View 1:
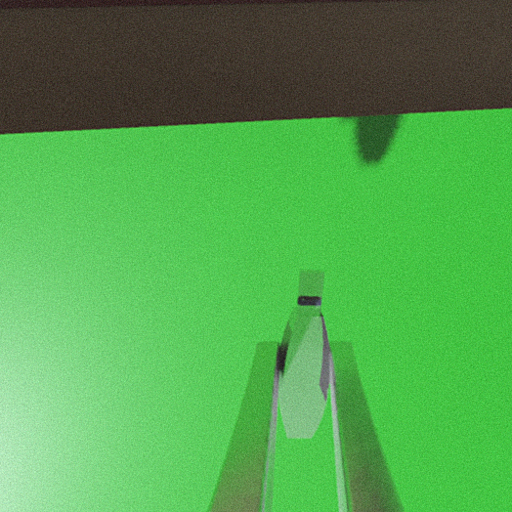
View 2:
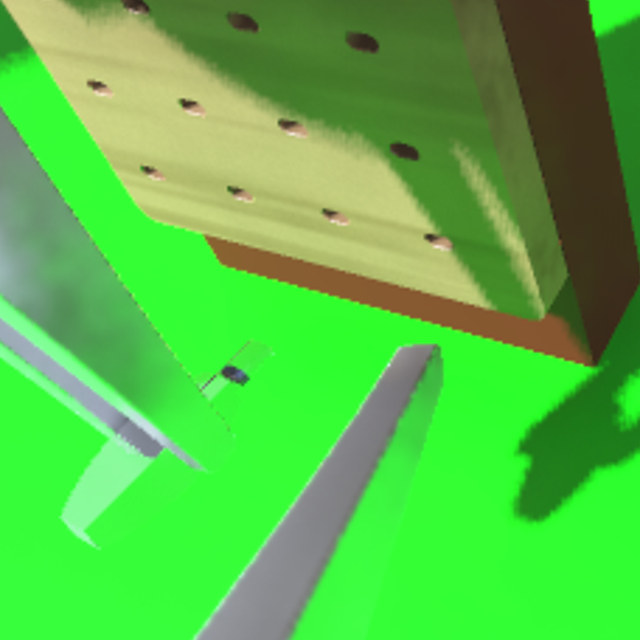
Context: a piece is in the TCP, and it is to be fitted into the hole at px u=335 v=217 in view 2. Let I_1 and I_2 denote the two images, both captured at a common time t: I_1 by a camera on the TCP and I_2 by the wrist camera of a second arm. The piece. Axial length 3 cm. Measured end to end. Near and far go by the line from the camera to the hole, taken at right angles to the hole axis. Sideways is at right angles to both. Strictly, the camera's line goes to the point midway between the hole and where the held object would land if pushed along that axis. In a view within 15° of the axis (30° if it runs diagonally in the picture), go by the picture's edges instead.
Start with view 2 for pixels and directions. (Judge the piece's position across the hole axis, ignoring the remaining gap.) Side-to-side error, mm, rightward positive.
3 mm

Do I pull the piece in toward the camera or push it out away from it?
Push it out away from the camera, 14 mm.

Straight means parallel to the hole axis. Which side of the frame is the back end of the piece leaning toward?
Left

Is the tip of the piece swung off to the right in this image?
Yes.

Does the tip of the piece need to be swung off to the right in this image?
No.

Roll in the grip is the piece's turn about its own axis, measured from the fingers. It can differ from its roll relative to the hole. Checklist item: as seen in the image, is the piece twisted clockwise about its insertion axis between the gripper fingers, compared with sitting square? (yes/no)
Yes

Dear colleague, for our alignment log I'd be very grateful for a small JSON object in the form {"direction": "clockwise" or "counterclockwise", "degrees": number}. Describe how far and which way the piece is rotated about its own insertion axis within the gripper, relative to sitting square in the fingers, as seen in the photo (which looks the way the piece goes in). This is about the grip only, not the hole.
{"direction": "clockwise", "degrees": 9.2}
